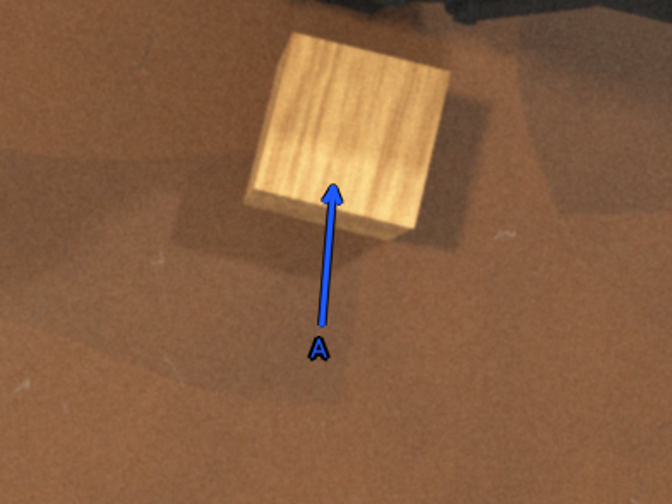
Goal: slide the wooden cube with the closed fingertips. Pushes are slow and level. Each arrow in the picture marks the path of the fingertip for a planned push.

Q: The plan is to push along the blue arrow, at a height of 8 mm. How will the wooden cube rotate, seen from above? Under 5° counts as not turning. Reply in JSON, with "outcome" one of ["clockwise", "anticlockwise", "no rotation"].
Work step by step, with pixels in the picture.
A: The push goes from [321, 324] to [333, 187].
In the picture, it goes mostly up.
The center of mass is at [342, 141]. Projected to the push's height, it's at [338, 145].
The push's line passes through the center of mass.
Pushing up, through the center of mass, slides it with almost no turn.
Answer: {"outcome": "no rotation"}
